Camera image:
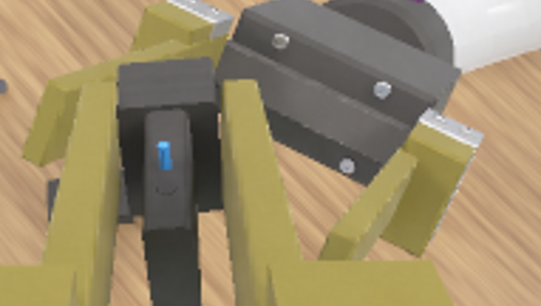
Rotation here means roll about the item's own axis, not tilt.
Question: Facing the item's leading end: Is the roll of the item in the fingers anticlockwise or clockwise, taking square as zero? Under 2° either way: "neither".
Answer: clockwise
